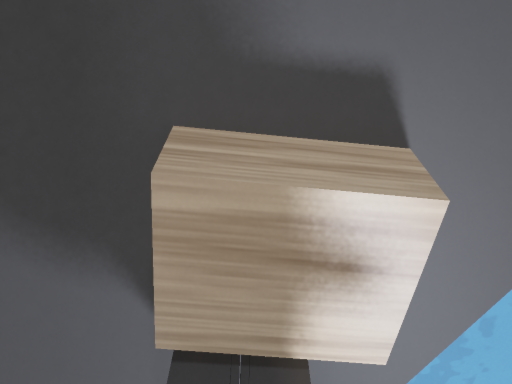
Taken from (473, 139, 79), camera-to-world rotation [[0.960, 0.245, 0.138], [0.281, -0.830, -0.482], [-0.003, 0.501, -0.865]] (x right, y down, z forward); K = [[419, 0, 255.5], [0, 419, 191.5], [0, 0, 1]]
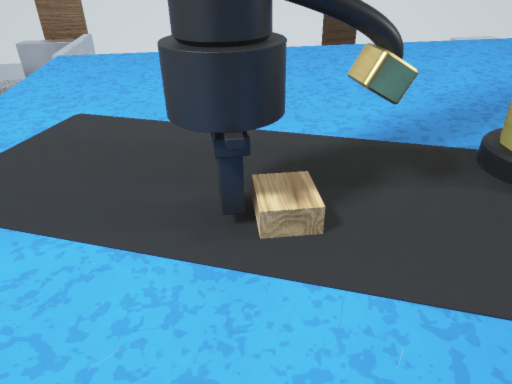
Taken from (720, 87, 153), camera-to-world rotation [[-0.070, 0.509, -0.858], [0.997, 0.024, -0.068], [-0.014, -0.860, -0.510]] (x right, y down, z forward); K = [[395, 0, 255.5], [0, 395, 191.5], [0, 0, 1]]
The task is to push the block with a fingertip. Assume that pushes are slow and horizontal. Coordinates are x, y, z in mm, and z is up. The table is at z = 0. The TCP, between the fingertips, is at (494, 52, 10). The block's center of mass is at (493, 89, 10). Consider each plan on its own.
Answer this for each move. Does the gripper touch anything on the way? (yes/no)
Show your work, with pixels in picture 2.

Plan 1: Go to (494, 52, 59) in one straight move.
Path of the gripper's tip: (231, 202) to (227, 135)
Height above the table: 10 mm to 59 mm
Nothing is in the way.
Answer: no

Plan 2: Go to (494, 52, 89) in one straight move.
Path of the gripper's tip: (231, 202) to (225, 87)
Height above the table: 10 mm to 89 mm
Nothing is in the way.
Answer: no
